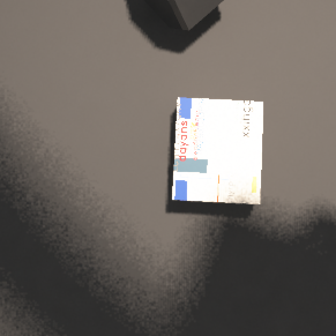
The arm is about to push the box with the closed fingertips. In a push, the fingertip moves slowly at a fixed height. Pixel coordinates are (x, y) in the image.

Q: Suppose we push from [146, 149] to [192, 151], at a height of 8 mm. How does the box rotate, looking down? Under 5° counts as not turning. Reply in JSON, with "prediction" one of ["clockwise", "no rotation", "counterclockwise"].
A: {"prediction": "no rotation"}
